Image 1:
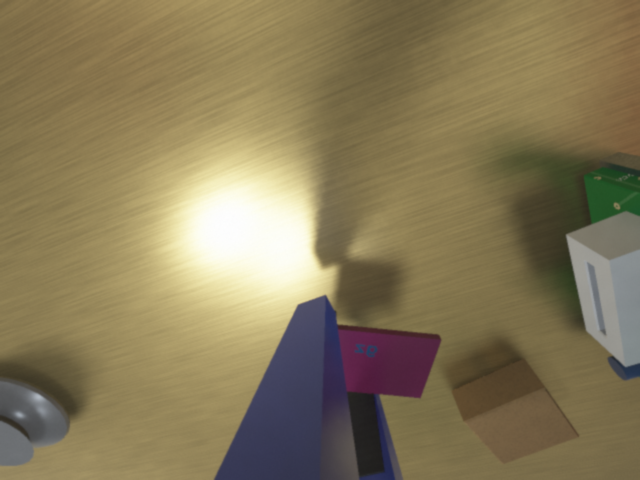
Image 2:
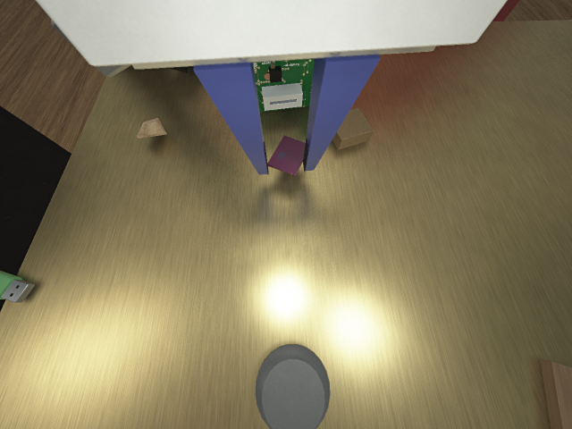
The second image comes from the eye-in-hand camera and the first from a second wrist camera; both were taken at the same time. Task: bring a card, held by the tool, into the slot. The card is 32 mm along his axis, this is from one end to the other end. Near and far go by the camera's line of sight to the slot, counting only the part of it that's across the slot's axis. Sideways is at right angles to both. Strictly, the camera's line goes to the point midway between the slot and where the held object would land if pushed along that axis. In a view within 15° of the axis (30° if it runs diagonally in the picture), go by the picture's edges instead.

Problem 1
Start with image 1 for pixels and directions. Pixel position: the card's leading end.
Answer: (429, 367)

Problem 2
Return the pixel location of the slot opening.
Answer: (595, 301)

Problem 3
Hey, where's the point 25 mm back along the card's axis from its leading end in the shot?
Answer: (345, 359)

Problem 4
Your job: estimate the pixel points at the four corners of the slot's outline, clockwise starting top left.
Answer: (585, 261), (593, 266), (605, 337), (598, 330)

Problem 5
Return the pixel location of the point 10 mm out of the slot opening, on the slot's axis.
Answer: (554, 315)

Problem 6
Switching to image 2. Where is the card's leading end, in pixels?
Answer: (297, 140)

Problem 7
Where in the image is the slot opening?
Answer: (283, 102)

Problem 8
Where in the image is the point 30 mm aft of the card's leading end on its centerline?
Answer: (282, 168)

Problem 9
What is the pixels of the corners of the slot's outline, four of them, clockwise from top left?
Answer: (269, 102), (296, 99), (296, 101), (270, 104)

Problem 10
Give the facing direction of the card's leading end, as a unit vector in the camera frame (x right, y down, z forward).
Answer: [0.41, -0.84, 0.34]

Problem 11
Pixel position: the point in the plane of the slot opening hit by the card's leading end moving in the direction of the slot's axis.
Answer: (288, 102)

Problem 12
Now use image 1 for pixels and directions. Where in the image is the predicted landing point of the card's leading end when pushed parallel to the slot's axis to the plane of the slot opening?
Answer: (596, 312)

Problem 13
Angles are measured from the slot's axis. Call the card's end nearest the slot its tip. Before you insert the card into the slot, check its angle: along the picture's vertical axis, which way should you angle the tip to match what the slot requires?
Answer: Up

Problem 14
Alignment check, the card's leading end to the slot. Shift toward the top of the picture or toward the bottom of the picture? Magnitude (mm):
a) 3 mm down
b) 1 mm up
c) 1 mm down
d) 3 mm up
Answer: d

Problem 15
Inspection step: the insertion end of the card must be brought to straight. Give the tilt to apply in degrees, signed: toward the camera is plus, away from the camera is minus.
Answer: 26.6°

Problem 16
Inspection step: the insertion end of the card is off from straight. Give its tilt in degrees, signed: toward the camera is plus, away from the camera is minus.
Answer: -26.6°

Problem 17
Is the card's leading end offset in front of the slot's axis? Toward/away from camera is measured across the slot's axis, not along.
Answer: no

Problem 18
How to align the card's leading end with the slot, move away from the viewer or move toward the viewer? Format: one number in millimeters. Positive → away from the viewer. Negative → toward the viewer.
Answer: -4
